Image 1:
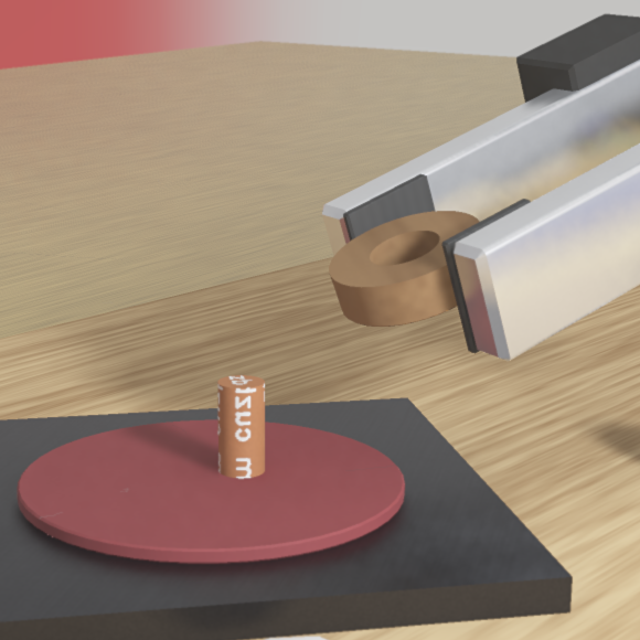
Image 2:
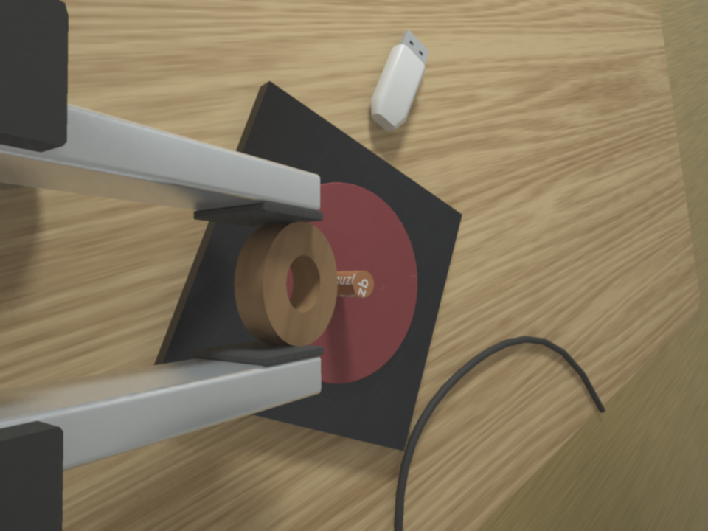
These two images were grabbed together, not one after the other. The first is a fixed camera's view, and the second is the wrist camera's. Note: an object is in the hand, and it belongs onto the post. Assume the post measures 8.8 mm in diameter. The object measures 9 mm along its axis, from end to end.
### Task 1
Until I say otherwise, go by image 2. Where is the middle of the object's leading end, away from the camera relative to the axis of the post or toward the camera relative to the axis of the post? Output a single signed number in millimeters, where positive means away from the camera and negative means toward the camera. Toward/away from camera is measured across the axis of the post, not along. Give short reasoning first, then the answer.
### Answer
Image 2: leading end at x=276, y=283, post at x=363, y=284
Image 1: leading end at x=416, y=287, post at x=241, y=381
Let g be the gap along the axis, d the offset away from image 2's camera, and s the offset downward in image 2
s ≈ -0.1 mm
In image 2 it looks -22.6 mm out along the axis: 0.63 g + 0.77 d = -22.6
In image 1 it looks 18.5 mm out along the axis: 0.96 g - 0.14 d + 0.24 s = 18.5
Solving: g = 13.4 mm, d = -40.3 mm
So: -40.3

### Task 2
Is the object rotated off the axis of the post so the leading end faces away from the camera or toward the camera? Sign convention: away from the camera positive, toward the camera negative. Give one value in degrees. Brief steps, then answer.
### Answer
If it were straight, the object would be seen about 29° from end-on
It's seen about 51° from end-on
Its rear end leans 51 - 29 = 22° away from the camera, so its leading end points toward the camera
So: -22
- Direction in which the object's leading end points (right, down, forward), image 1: [0.30, 0.83, 0.46]
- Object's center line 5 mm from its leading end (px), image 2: x=291, y=283
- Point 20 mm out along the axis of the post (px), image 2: x=406, y=284
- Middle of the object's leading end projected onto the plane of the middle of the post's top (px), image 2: x=252, y=283
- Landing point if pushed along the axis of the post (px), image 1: x=415, y=353

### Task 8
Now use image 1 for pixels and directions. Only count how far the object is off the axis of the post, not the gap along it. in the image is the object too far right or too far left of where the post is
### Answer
too far right

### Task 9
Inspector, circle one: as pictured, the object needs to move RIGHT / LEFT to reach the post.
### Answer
Left
